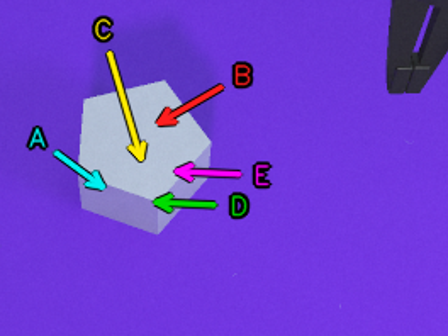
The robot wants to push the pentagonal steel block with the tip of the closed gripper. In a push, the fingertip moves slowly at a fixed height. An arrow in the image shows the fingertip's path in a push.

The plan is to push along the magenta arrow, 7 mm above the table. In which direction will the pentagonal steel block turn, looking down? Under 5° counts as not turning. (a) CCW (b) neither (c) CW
b
